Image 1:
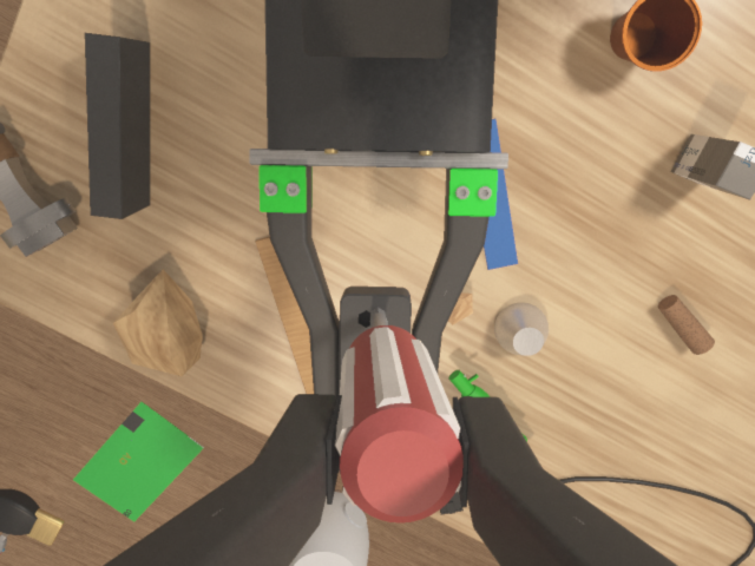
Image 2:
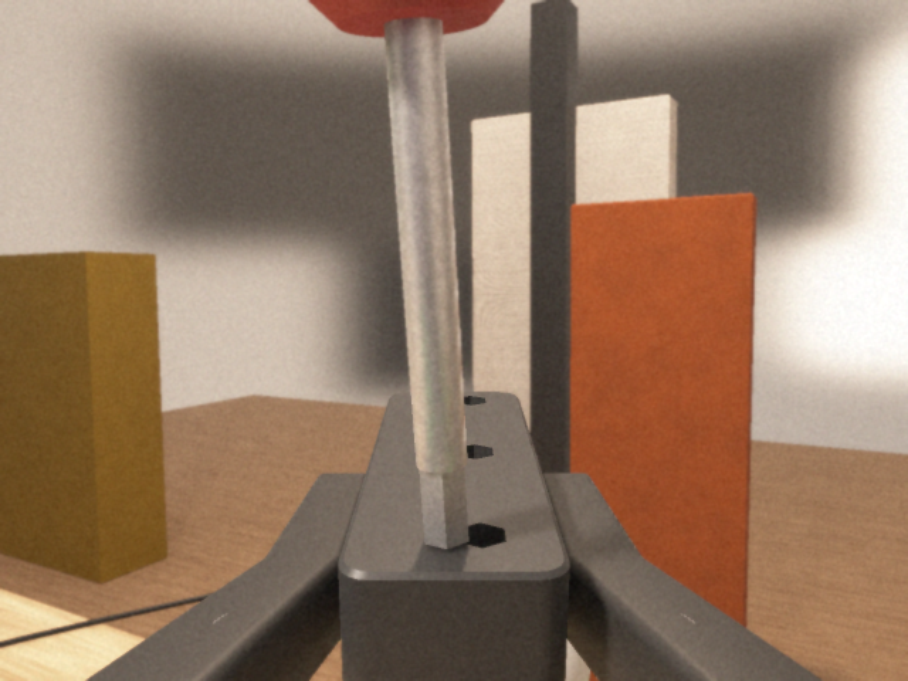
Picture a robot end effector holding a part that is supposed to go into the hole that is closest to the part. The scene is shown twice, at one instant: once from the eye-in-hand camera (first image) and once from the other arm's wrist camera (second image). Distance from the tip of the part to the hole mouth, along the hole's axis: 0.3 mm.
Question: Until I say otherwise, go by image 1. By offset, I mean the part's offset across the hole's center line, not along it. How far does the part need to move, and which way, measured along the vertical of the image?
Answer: 1.7 mm toward the bottom

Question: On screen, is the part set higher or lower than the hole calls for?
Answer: higher

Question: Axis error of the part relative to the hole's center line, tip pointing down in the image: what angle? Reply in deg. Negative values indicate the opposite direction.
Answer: 1.1

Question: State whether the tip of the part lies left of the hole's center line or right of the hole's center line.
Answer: Right

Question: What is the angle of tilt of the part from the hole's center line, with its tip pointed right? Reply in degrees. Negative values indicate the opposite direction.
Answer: -3.3
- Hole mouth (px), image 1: [366, 319]
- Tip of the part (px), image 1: [377, 315]
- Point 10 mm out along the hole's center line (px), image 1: [365, 325]
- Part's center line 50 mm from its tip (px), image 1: [383, 352]
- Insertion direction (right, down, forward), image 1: [0.02, -0.18, 0.98]
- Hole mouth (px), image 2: [481, 535]
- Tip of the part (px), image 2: [446, 539]
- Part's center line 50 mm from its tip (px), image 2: [418, 110]
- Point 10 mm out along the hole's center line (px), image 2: [481, 458]
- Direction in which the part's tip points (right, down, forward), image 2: [0.06, 0.97, 0.23]
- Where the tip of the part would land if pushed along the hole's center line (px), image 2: [446, 541]
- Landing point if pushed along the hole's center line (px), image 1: [377, 314]
